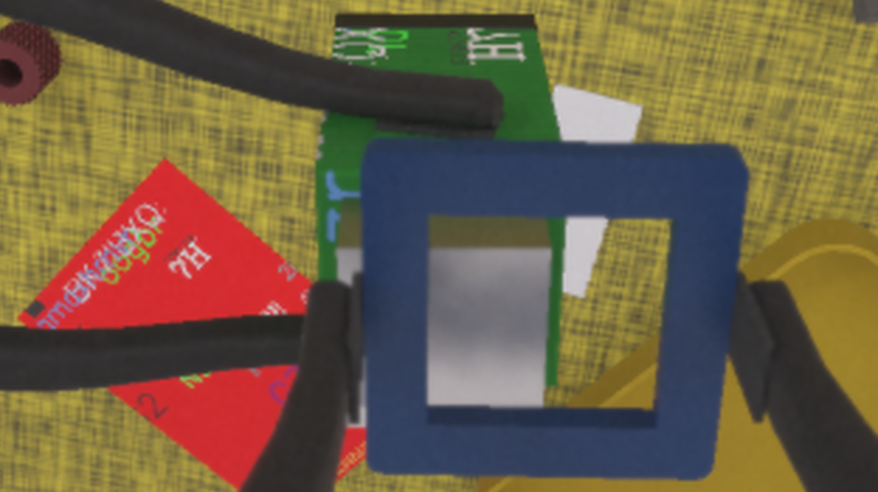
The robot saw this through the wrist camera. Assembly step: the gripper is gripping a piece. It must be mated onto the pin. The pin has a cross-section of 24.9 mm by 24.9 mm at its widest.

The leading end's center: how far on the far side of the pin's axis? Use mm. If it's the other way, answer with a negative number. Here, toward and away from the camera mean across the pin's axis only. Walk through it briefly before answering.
Leading end at [545, 307], pin at [443, 341]
Gap along the axis ≈ 12.2 mm
Pushed straight on, it lands at [536, 256]
Its miss has a component of 74.9 px towards the camera
Scale that way ≈ 7.38 px/mm
Offset = 74.9 / 7.38 = 10.1 mm
=> -10.1
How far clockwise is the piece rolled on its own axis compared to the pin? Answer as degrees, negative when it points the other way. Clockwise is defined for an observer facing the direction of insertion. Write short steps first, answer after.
Across its leading end, its midline runs from [366, 304] to [724, 310]
Matched to the pin, that would run from [366, 304] to [724, 311]
So it's rolled about 0°
=> 0
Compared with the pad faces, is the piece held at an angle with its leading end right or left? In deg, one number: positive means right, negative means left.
2
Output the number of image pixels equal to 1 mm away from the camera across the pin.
7.2
